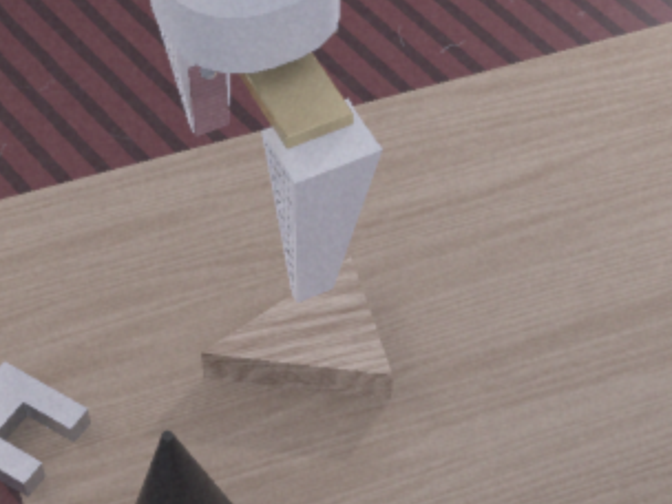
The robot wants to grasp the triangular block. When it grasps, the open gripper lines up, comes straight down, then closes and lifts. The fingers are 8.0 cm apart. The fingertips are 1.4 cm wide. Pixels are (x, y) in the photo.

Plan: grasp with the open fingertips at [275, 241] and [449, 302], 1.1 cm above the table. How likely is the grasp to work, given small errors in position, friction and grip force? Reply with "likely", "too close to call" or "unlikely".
too close to call
